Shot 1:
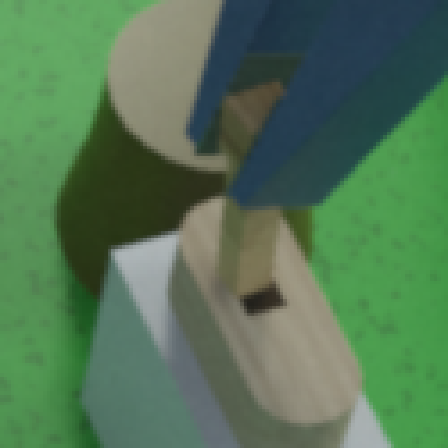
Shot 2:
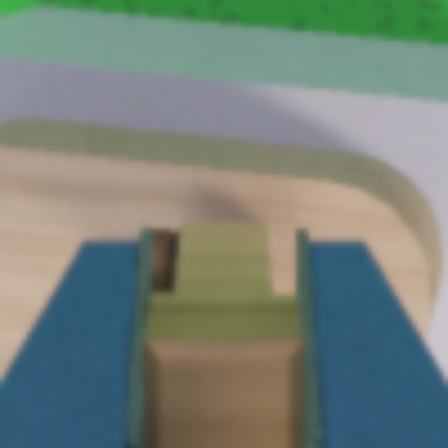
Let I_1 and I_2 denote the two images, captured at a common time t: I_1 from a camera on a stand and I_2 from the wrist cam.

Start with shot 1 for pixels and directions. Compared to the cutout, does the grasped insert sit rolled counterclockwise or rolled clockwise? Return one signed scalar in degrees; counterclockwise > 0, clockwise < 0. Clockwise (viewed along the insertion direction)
4.5

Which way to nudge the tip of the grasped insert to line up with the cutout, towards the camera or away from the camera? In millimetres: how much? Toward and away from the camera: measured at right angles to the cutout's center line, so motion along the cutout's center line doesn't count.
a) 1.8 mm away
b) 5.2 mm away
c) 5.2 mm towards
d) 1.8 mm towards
d

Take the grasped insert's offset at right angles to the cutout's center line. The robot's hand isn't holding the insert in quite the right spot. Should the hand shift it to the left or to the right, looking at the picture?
It should shift it to the right.

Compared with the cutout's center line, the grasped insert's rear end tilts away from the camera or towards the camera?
Away

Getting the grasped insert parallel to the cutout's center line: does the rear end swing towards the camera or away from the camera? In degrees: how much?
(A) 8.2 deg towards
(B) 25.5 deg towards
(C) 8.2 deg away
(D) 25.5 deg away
A

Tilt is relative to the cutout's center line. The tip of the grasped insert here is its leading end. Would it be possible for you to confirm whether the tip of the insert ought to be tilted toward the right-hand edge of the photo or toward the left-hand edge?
It ought to be tilted toward the left-hand edge.

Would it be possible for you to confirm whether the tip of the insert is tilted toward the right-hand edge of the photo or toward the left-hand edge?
It is tilted toward the right-hand edge.
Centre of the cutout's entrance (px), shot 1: [258, 293]
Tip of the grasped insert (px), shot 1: [243, 278]
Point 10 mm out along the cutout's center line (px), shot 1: [267, 263]
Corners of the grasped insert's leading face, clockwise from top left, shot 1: [215, 271], [251, 258], [271, 285], [235, 298]
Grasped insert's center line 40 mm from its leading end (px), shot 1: [263, 120]
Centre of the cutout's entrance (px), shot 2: [184, 276]
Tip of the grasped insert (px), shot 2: [223, 263]
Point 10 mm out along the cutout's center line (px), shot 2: [161, 302]
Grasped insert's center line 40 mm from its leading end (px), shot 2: [223, 404]
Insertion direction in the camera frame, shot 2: [0.17, -0.01, 0.99]
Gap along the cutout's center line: 0.8 mm
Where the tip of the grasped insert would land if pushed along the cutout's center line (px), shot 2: [225, 261]
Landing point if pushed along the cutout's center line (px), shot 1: [242, 281]
